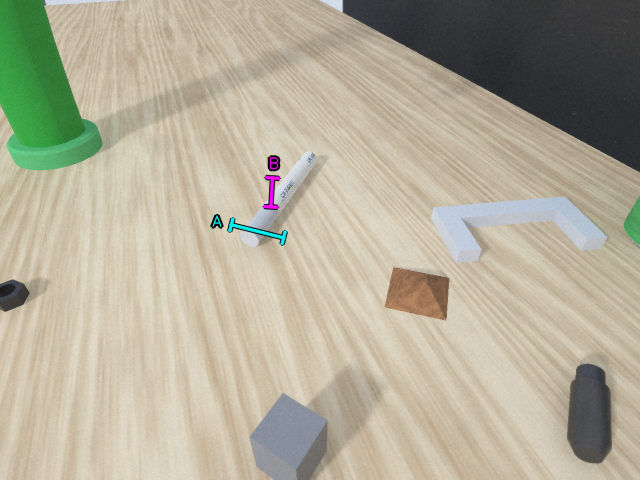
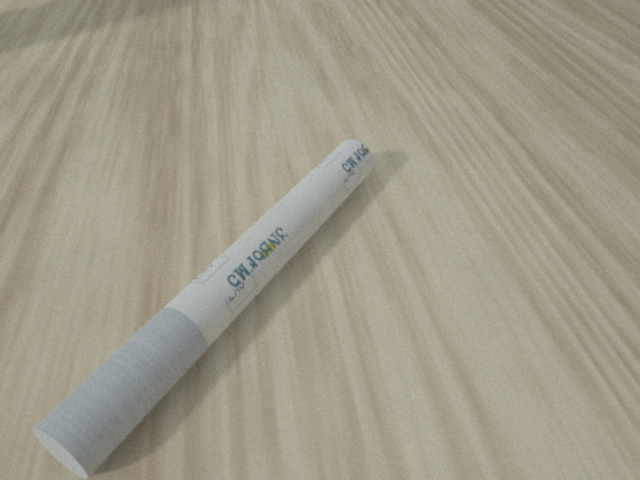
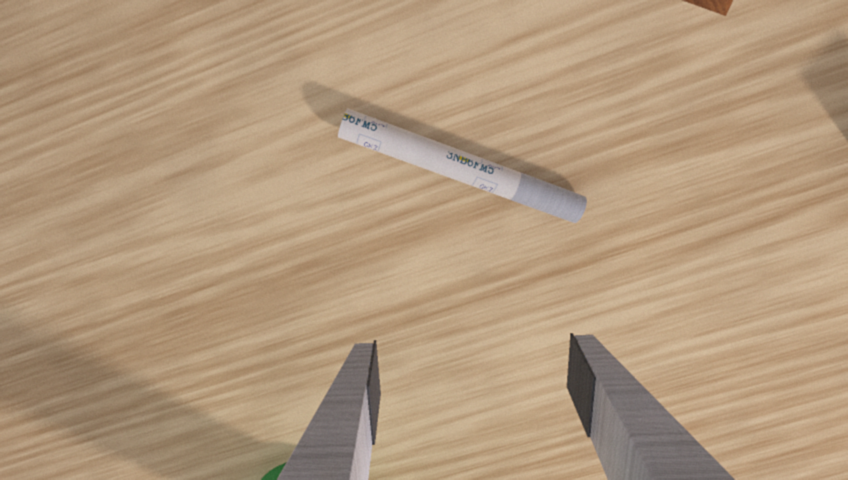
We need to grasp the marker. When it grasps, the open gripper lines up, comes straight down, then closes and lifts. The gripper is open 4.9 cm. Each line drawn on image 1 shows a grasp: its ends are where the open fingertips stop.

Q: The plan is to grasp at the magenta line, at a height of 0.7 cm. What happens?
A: A finger hits the marker on the way in.
